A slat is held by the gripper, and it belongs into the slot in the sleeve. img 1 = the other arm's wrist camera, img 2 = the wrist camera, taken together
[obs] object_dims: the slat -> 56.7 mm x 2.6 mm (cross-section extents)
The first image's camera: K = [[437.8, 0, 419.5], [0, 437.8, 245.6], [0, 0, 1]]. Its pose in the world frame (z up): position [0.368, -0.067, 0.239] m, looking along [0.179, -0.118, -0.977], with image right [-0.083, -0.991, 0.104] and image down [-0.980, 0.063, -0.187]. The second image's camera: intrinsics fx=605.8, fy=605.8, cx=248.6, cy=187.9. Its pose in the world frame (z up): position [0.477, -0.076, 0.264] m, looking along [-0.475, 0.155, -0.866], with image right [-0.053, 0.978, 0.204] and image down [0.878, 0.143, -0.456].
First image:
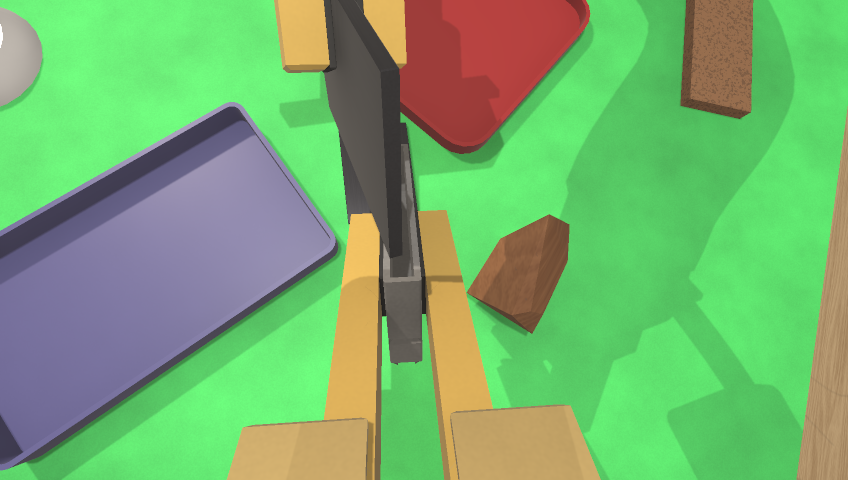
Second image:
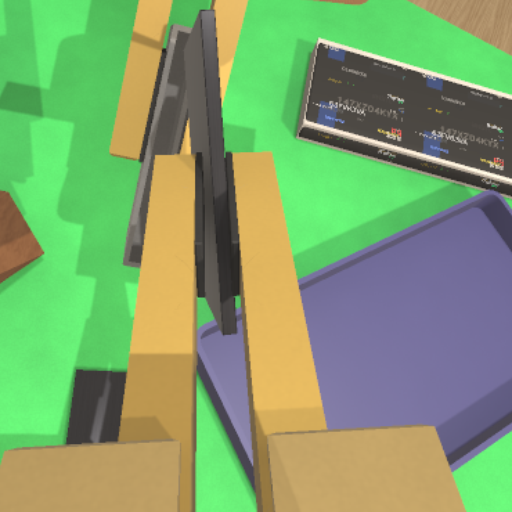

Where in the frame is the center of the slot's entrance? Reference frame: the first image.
(398, 197)

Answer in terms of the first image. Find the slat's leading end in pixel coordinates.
(359, 169)

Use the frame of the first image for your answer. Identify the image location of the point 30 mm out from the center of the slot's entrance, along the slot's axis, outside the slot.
(391, 72)

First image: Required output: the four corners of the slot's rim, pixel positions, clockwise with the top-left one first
(387, 146), (403, 145), (414, 276), (390, 277)

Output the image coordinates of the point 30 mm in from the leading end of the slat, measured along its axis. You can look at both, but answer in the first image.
(346, 43)

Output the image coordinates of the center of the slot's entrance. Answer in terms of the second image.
(161, 152)

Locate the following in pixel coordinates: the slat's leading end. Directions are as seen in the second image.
(197, 170)

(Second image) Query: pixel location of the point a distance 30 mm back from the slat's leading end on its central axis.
(212, 173)

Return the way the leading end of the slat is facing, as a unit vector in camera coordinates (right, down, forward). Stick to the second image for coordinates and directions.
[-0.18, -0.05, 0.98]

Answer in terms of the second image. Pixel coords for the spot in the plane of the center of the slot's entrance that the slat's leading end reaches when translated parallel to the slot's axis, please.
(195, 164)

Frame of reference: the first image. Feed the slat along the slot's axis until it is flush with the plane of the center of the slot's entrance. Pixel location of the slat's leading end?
(362, 197)

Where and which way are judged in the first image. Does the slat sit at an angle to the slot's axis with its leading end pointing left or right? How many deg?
Left, 1°

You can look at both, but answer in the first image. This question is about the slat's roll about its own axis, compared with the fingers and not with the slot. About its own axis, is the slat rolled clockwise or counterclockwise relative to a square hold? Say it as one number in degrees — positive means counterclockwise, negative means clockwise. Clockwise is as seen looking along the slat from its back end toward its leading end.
+2

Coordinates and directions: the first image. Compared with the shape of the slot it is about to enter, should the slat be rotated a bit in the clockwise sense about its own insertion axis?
Yes

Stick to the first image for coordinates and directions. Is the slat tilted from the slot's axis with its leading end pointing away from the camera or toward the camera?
Away

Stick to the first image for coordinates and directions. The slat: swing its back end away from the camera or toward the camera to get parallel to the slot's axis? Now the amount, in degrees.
Away, 12°

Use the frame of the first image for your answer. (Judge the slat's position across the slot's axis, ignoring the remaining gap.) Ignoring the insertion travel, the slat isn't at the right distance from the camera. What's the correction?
Bring it closer to the camera.

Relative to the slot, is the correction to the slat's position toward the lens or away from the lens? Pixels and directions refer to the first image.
Toward the lens
